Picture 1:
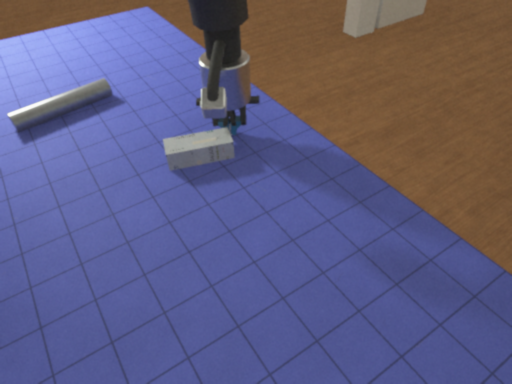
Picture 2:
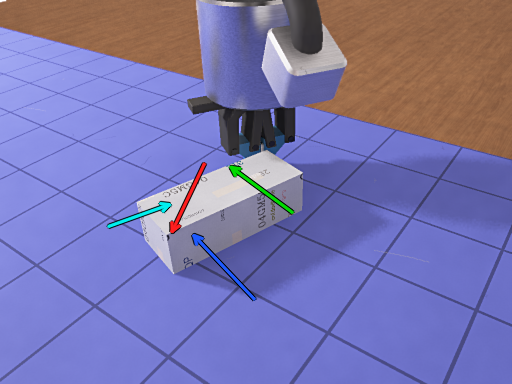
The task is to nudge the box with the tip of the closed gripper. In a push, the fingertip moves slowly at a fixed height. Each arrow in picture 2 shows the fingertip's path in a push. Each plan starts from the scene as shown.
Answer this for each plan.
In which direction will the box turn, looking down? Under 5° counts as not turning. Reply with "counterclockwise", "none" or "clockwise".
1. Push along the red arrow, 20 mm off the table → counterclockwise
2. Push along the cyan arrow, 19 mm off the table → clockwise
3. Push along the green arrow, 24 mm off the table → counterclockwise
